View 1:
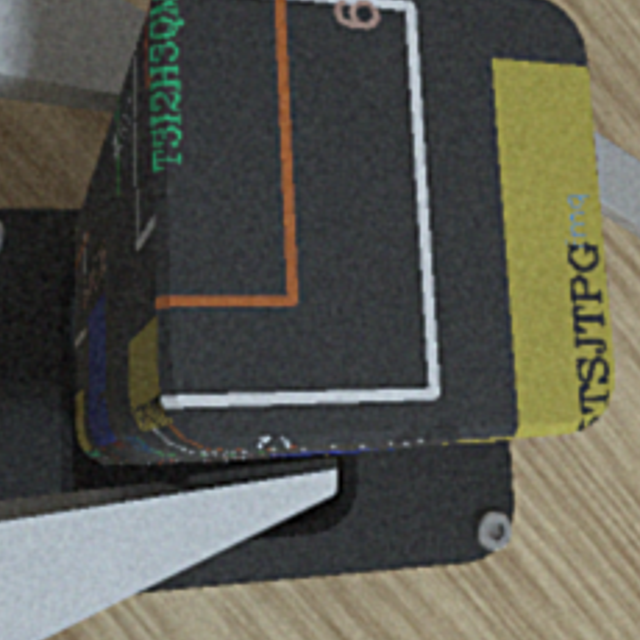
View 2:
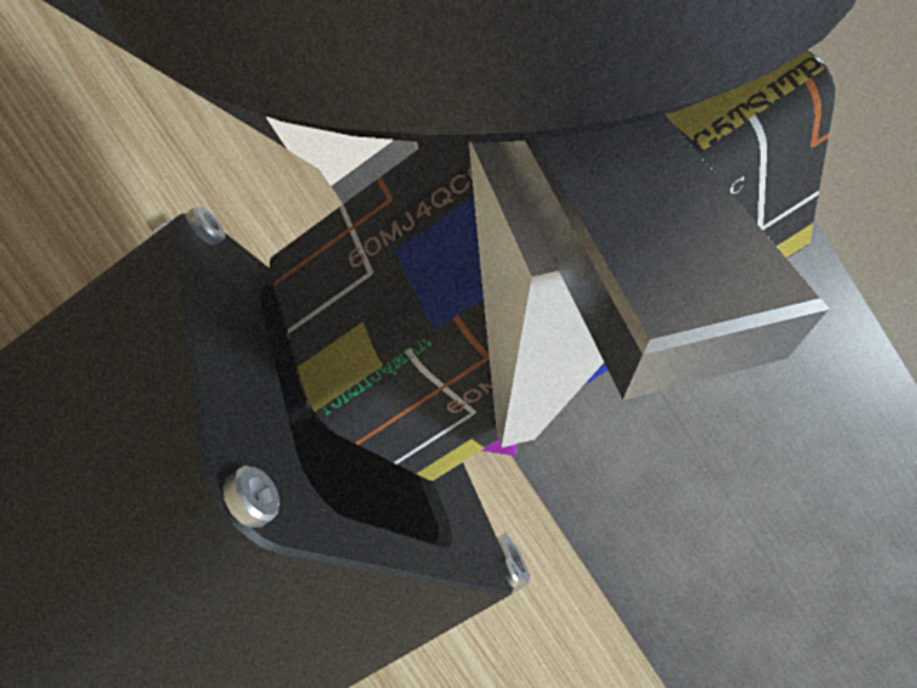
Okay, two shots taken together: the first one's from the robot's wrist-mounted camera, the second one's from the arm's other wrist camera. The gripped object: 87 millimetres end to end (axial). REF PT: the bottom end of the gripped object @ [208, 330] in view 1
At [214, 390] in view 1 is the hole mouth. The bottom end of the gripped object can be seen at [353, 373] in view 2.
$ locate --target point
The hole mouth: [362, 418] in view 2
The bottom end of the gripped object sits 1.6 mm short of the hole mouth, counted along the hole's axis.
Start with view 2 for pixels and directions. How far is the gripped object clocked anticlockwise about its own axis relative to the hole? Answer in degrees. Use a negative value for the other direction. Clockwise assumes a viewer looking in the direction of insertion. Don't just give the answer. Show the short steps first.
Across its leading end, its midline runs from [329, 305] to [382, 458]
Matched to the hole, that would run from [329, 305] to [382, 458]
So it's rolled about 0°
So: 0
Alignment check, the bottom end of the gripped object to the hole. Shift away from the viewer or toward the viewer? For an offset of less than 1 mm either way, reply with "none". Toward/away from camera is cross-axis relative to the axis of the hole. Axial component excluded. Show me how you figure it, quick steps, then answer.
View 2: leading end at [353, 373], hole at [362, 418]
View 1: leading end at [208, 330], hole at [214, 390]
Let g be the gap along the axis, d the offset away from view 2's camera, and s the offset downward in view 2
s ≈ -8.5 mm
In view 2 it looks 3.2 mm out along the axis: 0.94 g + 0.35 d + 0.01 s = 3.2
In view 1 it looks 2.7 mm out along the axis: 0.22 g + 0.93 d + 0.31 s = 2.7
Solving: g = 1.5 mm, d = 5.4 mm
So: toward
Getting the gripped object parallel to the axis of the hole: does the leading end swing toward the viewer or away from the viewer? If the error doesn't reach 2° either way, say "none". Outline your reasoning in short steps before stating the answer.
If it were straight, the gripped object would be seen about 71° from end-on
It's seen about 71° from end-on
Its back end leans 71 - 71 = 0°
So: none
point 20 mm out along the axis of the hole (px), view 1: [241, 380]
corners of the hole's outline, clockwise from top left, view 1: [71, 254], [336, 259], [349, 520], [74, 540]
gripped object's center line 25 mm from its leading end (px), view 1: [242, 307]
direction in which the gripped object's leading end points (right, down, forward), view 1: [-0.33, 0.16, 0.93]
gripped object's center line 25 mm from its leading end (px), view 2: [453, 305]
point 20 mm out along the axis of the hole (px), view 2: [447, 363]
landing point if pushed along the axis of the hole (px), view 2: [346, 377]
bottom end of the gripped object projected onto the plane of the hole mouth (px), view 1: [206, 331]
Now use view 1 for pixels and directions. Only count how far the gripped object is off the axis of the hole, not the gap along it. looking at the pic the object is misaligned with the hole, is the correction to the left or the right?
to the right
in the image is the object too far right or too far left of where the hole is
too far left
